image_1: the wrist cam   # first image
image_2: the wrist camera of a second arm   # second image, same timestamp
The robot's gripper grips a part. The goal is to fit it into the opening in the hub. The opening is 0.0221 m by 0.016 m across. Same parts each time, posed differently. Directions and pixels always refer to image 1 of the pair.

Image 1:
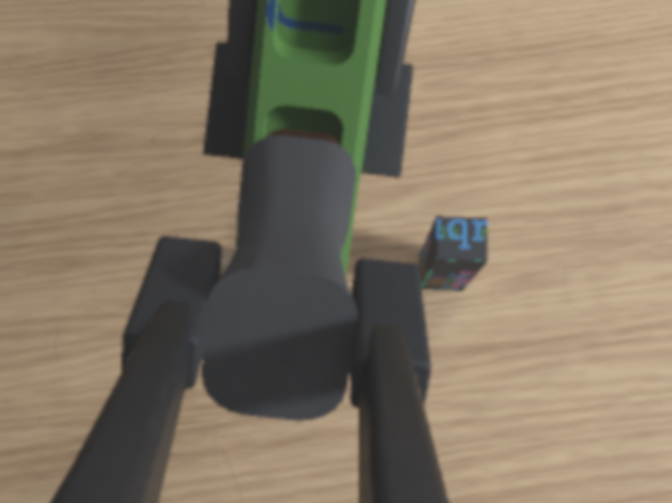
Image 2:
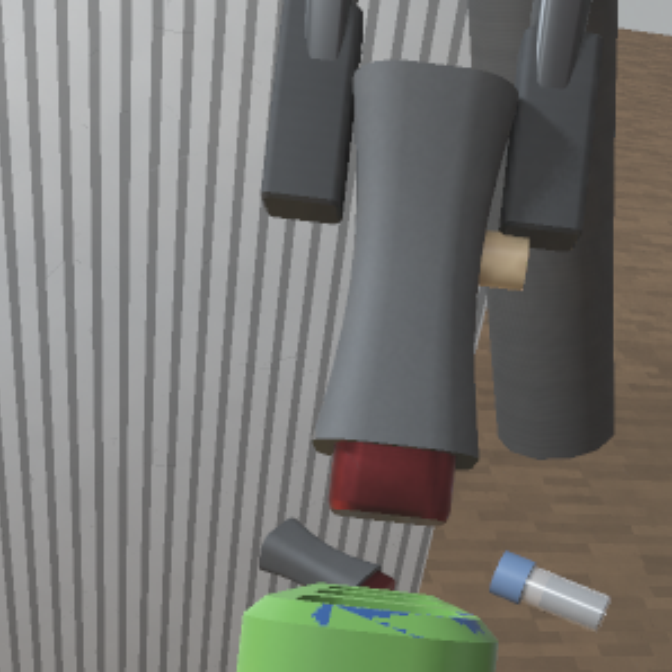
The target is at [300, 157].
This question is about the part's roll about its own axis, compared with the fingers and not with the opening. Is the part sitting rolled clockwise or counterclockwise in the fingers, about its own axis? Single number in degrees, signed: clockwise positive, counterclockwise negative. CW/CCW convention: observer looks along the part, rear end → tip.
0
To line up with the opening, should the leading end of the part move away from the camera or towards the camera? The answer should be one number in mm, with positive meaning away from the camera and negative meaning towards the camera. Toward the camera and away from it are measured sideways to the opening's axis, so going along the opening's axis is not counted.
0.0
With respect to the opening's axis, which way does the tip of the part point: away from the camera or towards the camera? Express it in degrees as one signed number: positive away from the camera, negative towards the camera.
0
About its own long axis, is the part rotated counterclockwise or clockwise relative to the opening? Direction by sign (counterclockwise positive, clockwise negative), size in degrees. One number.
0
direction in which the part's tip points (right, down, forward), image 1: [0.02, -0.37, 0.93]
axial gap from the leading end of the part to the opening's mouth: 10.3 mm

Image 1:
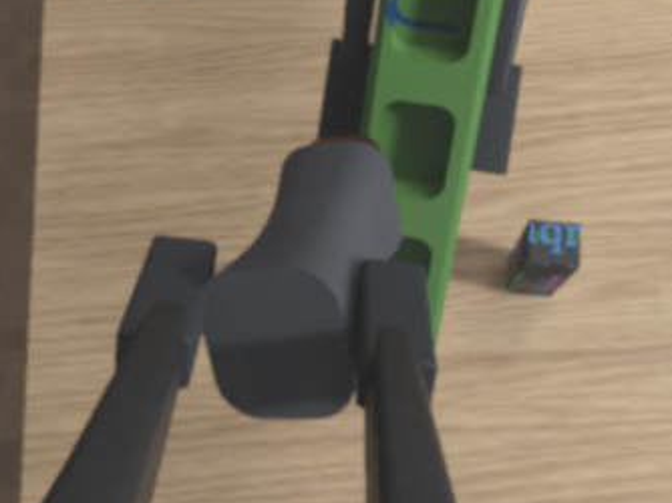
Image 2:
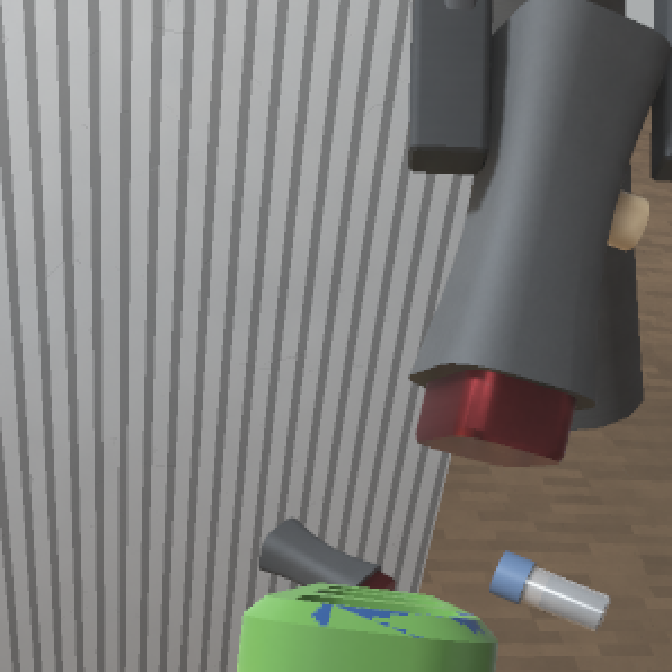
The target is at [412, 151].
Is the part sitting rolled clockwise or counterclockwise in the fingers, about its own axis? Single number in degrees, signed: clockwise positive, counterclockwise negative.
-17
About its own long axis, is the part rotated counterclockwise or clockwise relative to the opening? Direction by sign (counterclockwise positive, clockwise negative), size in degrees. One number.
17
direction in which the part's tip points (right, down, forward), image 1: [0.21, -0.35, 0.91]
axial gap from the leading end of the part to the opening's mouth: 20.4 mm

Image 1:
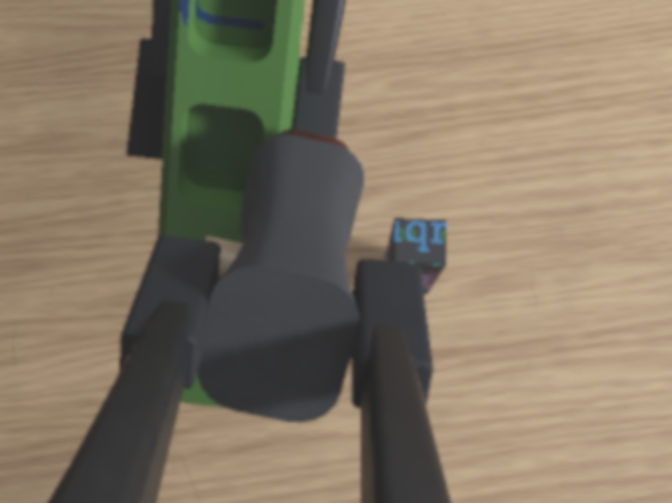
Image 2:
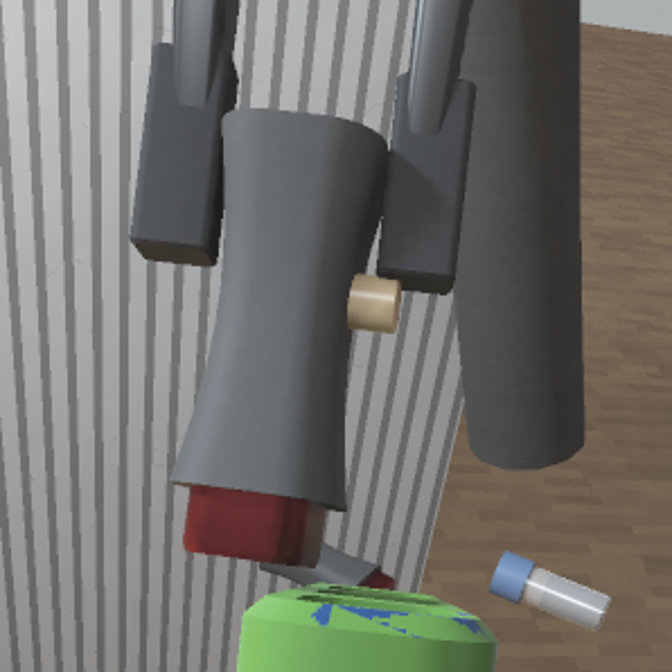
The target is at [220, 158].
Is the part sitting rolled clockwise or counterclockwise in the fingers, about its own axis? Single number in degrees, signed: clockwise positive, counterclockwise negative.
5
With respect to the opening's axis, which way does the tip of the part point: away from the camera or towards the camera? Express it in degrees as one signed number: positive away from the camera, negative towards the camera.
0
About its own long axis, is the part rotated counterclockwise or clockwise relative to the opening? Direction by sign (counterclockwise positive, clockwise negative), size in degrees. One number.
-5
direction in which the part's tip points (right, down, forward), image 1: [0.05, -0.36, 0.93]
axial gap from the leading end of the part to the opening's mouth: 3.0 mm

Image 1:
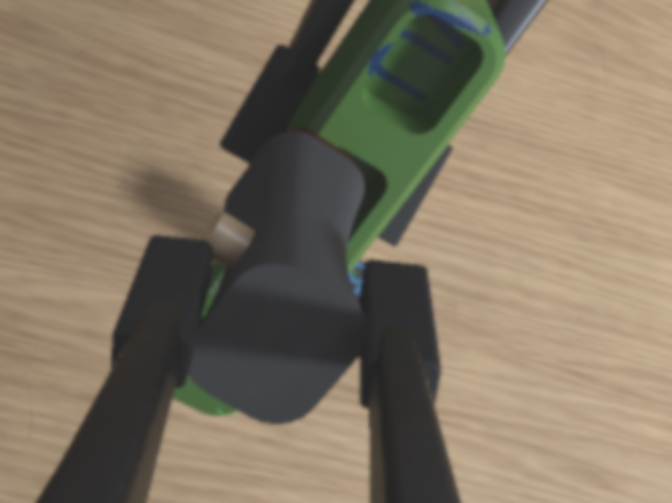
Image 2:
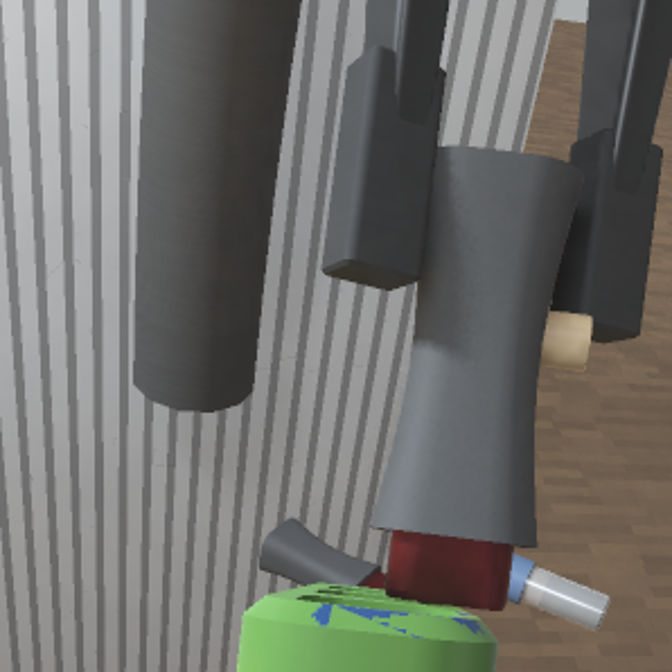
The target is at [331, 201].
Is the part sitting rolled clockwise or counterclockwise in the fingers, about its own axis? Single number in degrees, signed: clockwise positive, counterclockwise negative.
29
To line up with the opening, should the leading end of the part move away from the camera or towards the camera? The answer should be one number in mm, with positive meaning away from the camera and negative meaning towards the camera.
4.5
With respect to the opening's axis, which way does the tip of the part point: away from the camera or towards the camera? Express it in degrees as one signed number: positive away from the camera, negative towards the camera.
2
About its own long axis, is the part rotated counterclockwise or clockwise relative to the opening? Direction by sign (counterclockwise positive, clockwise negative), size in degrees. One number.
-3
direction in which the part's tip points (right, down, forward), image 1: [0.02, -0.37, 0.93]
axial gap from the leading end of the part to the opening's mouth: 0.5 mm
